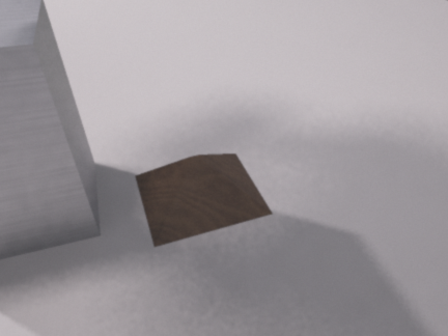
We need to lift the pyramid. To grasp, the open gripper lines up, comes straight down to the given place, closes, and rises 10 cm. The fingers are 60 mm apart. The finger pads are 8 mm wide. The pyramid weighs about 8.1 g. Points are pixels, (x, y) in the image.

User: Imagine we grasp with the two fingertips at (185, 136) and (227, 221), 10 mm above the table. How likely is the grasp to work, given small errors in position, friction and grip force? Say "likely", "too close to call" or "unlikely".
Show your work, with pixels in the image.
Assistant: Way in: clear.
The fingers overlap it by 8 mm from their tips.
They meet a corner or a slope.
That's too steep for friction to hold.
Answer: unlikely
